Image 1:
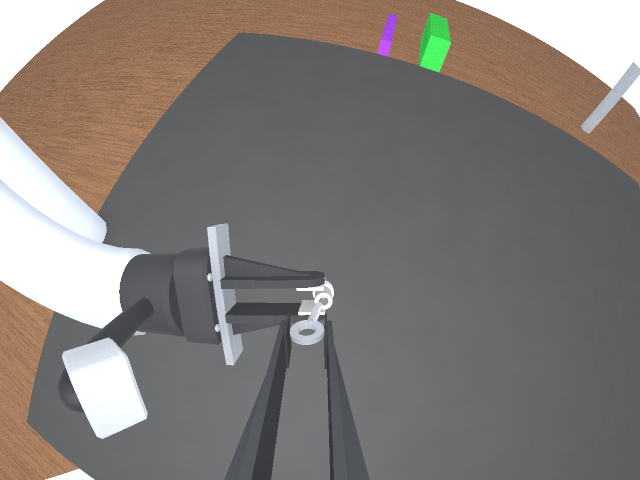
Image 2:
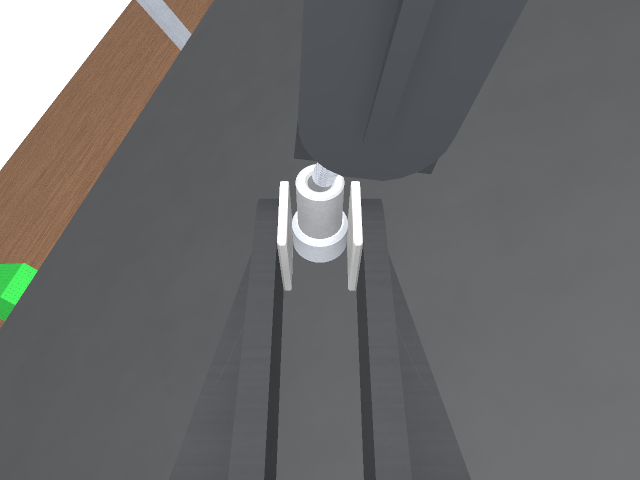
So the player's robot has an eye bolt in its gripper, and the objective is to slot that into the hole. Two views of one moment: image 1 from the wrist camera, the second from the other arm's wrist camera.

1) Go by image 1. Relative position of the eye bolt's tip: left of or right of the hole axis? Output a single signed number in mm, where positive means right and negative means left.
-2.7
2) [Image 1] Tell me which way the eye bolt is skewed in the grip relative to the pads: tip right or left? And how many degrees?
14 deg right
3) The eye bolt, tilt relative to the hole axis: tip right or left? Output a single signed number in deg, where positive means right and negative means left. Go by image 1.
14
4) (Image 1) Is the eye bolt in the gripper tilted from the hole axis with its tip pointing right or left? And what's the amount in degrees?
14 deg right
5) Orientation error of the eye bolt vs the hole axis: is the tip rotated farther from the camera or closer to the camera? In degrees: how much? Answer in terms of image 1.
13 deg closer
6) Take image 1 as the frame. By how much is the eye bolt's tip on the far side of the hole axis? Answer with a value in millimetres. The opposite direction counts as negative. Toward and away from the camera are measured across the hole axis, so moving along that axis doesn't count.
0.8
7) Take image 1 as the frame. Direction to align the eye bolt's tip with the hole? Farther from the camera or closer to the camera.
closer
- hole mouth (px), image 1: [323, 301]
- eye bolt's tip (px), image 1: [319, 305]
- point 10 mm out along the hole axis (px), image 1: [323, 307]
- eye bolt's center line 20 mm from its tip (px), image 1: [309, 325]
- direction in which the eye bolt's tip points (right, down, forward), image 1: [0.24, -0.35, 0.91]
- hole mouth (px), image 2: [320, 180]
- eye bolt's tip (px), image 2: [323, 177]
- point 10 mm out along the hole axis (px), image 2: [319, 148]
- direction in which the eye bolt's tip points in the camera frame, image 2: [-0.21, 0.33, 0.92]
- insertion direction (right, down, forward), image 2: [0.00, 0.56, 0.83]
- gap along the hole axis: 4.3 mm
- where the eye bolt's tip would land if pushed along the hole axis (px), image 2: [323, 190]
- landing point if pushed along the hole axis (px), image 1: [319, 302]
